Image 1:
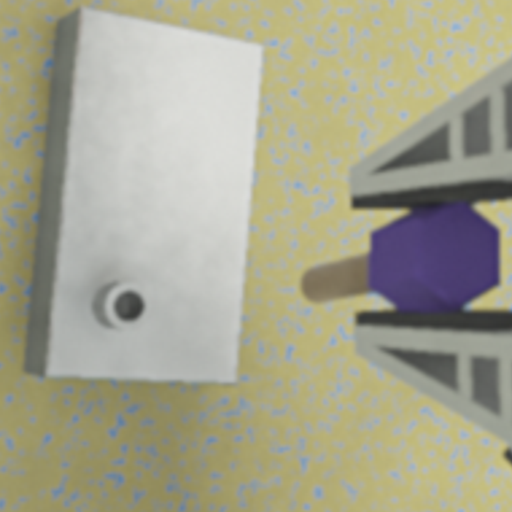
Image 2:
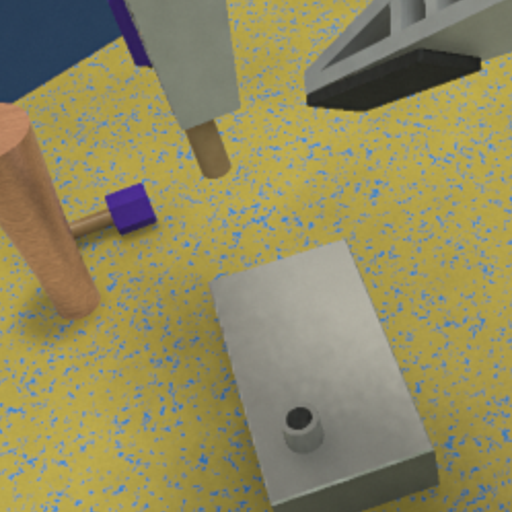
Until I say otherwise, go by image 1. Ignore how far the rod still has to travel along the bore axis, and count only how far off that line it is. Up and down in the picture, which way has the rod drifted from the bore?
Up
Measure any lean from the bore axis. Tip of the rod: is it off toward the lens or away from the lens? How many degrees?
Away from the lens, 2°
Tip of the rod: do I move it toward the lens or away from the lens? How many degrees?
Toward the lens, 2°
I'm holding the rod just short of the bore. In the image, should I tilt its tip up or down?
Up
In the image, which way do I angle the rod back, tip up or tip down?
Tip up
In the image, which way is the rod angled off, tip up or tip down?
Tip down
